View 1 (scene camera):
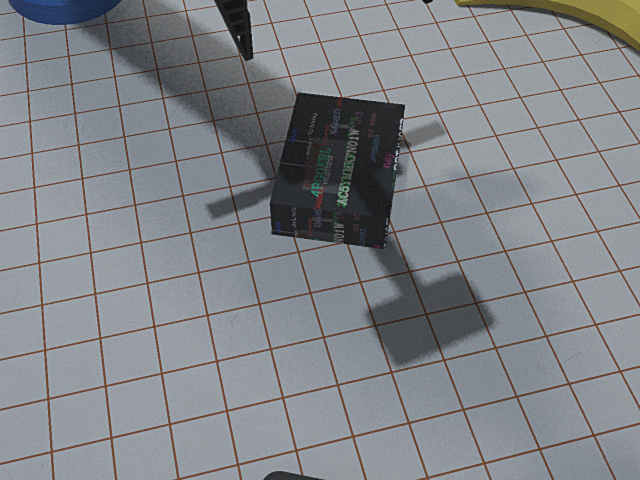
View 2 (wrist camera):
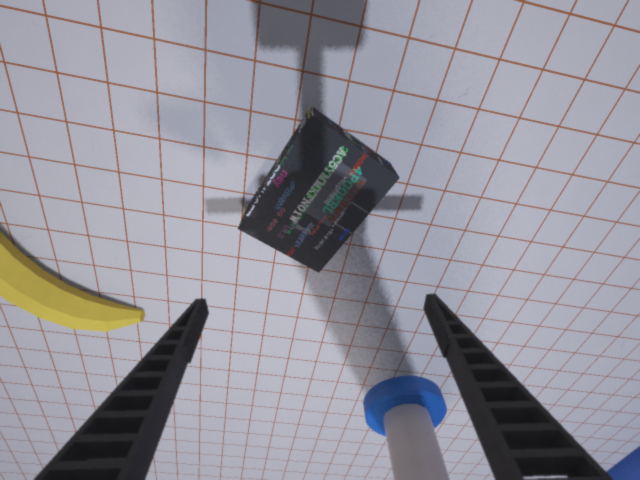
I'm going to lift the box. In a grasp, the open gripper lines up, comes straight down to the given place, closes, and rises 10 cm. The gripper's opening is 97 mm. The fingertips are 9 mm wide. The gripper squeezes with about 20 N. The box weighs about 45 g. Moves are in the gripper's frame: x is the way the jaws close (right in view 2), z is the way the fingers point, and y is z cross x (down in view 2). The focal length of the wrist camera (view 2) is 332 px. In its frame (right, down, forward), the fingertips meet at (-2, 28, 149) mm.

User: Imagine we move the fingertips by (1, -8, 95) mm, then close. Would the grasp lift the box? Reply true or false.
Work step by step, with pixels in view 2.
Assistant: Open fingertips: (244, 199) and (387, 197)
Their height above the table: 20 mm
Way in: clear.
The fingers overlap it by 10 mm from their tips.
Width at the pads: 84 mm
Once gripped, the pads press on it about 30° from head-on.
Weight: about 45 g
Center of mass: (315, 195), 1 mm horizontally from the middle of where it's gripped
The pads can hold that.
Answer: true
